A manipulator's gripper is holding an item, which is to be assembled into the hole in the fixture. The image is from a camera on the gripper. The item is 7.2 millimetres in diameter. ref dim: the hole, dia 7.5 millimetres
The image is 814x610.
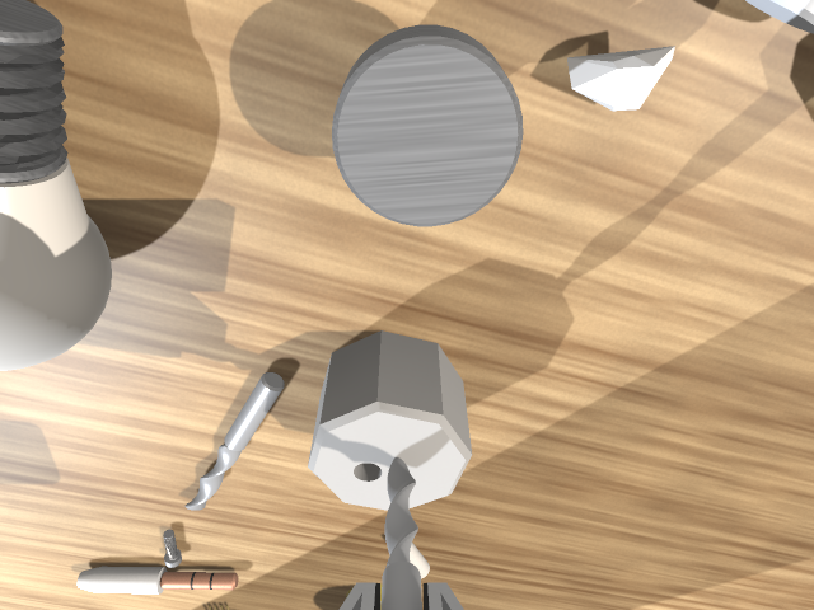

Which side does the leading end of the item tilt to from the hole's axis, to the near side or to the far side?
Far side
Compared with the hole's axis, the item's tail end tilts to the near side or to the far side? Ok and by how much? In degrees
Near side, 21.2 degrees
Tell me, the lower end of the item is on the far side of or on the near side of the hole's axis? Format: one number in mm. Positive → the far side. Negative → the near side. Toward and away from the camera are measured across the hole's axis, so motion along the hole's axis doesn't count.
-3.4
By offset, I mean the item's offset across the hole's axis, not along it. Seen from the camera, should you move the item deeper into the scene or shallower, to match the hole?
Deeper
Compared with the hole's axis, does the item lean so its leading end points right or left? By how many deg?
Right, 0.6 degrees
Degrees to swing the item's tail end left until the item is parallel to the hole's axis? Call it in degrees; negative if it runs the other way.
-0.6
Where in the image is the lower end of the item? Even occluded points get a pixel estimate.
[401, 468]
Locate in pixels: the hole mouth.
[367, 472]
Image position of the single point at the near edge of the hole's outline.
[367, 462]
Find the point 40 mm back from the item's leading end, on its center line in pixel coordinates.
[401, 580]
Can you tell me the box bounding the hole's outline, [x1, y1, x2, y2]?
[353, 462, 381, 481]
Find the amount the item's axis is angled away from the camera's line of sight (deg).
29.9 degrees
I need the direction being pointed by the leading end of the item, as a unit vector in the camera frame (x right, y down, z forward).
[0.00, -0.24, 0.97]
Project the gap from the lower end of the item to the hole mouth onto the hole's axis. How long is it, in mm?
1.3 mm
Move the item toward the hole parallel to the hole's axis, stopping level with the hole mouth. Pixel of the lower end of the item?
[401, 464]
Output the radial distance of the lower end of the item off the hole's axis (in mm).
9.4 mm
